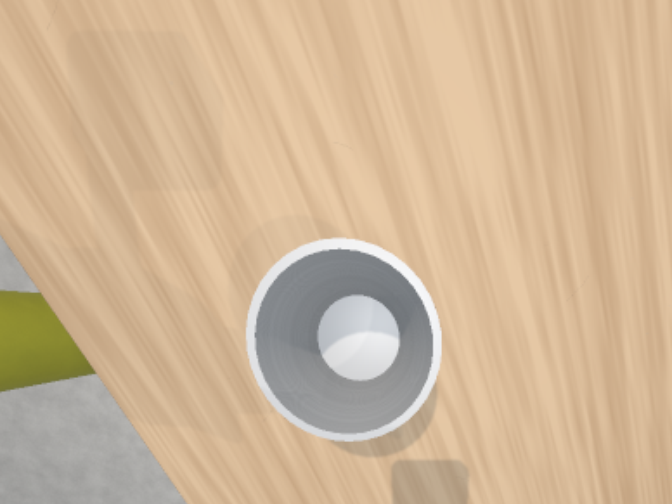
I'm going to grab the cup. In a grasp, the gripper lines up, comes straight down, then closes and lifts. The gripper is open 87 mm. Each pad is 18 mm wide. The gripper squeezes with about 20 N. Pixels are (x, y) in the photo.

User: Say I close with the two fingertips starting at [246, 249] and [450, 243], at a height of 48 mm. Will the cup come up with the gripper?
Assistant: No
